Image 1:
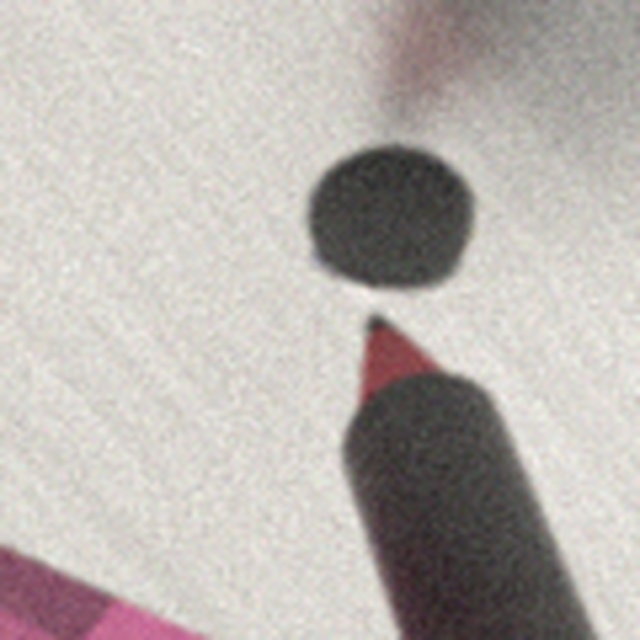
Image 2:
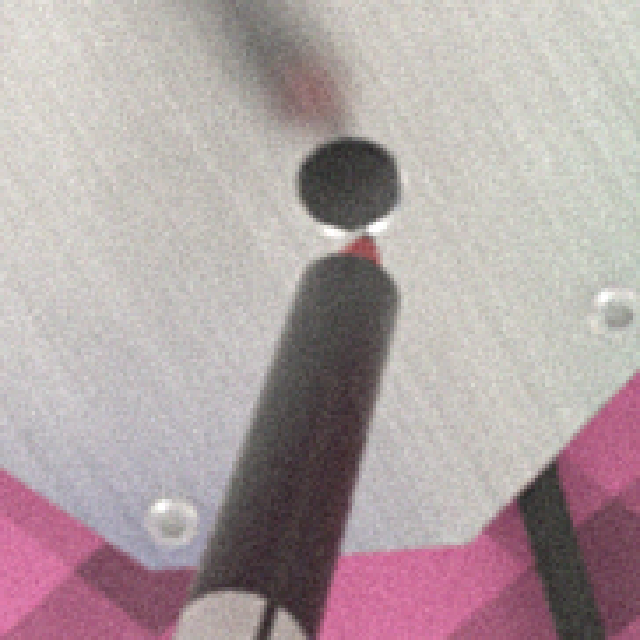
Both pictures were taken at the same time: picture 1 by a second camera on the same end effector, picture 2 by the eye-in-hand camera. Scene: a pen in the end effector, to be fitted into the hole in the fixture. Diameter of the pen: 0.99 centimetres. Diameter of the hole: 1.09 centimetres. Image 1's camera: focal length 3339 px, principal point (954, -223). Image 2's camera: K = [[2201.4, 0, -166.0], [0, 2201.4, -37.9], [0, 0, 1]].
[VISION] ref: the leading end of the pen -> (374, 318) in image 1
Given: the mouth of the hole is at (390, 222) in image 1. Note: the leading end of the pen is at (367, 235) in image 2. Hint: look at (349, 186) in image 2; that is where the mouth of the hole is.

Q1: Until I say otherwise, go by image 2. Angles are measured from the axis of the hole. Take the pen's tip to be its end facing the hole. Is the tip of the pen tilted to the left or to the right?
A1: The tip is tilted to the right.
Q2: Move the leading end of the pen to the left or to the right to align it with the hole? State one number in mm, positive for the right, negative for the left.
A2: -0.7
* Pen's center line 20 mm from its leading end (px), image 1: (440, 489)
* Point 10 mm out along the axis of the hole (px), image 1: (387, 300)
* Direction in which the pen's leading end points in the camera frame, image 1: [-0.34, -0.35, 0.87]
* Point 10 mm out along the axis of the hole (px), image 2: (358, 226)
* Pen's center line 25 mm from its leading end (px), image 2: (333, 347)
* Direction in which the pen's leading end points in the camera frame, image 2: [0.34, -0.30, 0.89]
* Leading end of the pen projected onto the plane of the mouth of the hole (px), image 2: (356, 186)
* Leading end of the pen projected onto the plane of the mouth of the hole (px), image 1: (379, 223)
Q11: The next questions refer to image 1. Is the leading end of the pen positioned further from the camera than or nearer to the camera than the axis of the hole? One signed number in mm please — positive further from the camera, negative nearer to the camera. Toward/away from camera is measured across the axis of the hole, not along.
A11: 0.1
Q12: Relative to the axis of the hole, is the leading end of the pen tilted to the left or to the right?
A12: Left
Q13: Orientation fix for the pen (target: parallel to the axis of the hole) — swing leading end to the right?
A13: Yes
